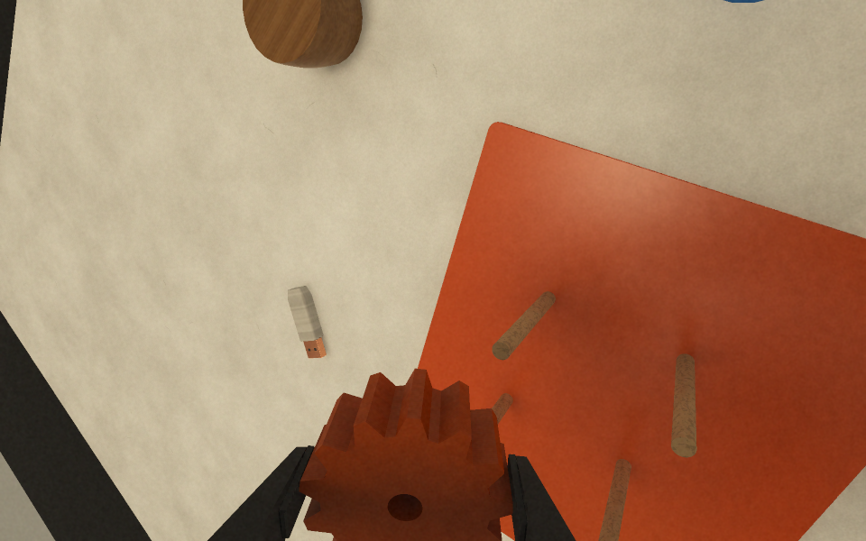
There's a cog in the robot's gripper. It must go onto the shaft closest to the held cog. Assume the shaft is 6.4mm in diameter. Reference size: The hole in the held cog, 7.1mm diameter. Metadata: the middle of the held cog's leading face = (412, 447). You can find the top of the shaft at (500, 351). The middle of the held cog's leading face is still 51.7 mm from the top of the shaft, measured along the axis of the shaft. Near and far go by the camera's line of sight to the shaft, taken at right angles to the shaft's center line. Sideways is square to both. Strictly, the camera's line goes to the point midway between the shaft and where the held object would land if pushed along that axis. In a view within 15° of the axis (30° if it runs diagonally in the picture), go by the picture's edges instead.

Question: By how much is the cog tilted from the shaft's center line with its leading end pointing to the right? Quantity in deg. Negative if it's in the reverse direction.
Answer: -23

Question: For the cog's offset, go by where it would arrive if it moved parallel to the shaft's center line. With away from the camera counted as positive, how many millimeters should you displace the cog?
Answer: -4.0 mm

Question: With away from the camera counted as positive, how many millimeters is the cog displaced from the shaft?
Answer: 4.0 mm

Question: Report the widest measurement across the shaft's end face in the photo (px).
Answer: 20

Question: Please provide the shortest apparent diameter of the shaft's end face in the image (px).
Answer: 16

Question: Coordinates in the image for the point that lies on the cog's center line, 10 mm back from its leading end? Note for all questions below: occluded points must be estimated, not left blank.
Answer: (408, 480)

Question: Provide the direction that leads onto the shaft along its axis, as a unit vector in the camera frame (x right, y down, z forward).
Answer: [0.48, -0.24, 0.85]

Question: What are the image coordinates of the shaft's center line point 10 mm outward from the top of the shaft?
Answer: (489, 363)

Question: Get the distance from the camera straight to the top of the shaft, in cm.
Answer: 15.1 cm

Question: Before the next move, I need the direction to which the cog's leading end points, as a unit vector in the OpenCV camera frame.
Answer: [0.04, -0.32, 0.95]

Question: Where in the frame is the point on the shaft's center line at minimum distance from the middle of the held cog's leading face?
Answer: (421, 439)
